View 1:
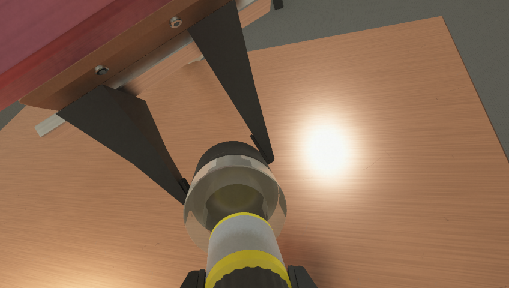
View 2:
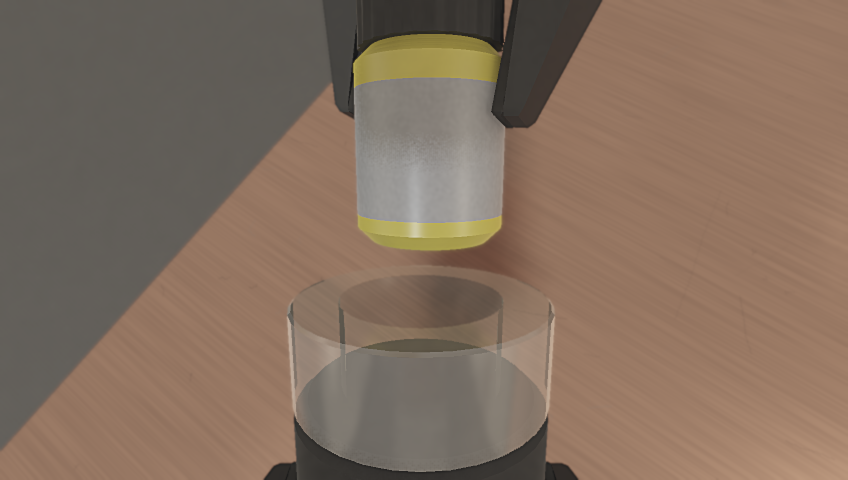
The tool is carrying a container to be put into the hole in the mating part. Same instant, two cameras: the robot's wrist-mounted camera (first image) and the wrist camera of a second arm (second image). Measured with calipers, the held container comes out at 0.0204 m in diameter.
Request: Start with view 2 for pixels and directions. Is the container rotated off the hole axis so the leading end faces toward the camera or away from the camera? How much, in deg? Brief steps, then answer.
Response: If it were straight, the container would be seen about 79° from end-on
It's seen about 79° from end-on
Its back end leans 79 - 79 = 0°
So: 0°
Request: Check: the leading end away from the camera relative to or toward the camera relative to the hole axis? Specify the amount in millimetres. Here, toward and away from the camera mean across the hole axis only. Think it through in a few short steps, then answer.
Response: View 2: leading end at (429, 238), hole at (420, 296)
View 1: leading end at (241, 238), hole at (236, 214)
Let g be the gap along the axis, d the offset away from view 2's camera, and s the offset to the right in view 2
s ≈ 1.2 mm
In view 2 it looks 8.4 mm out along the axis: 0.95 g + 0.32 d = 8.4
In view 1 it looks 7.5 mm out along the axis: 0.47 g + 0.79 d + 0.39 s = 7.5
Solving: g = 7.3 mm, d = 4.6 mm
So: Away, 4.6 mm
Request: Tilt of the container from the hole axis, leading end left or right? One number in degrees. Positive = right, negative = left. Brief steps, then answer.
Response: Leading end at (429, 238)
30 mm back along its center line: (430, 15)
If it were straight, that would be at (430, 15)
The difference has a component of 0.0 px right
At about 7.57 px/mm, that's 0.0 / 7.57 = 0.0 mm
Its back end leans asin(0.0 / 30) = 0° that way
So: 0
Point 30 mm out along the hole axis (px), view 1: (242, 277)
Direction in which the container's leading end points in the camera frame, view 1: [-0.11, -0.22, 0.97]
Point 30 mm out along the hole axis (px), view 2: (420, 66)
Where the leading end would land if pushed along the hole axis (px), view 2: (429, 286)
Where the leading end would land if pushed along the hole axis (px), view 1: (240, 226)
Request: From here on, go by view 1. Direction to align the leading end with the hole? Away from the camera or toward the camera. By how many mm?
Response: Toward, 4.7 mm
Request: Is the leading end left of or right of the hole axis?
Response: Right
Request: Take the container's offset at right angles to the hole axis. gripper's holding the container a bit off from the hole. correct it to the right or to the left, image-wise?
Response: to the left
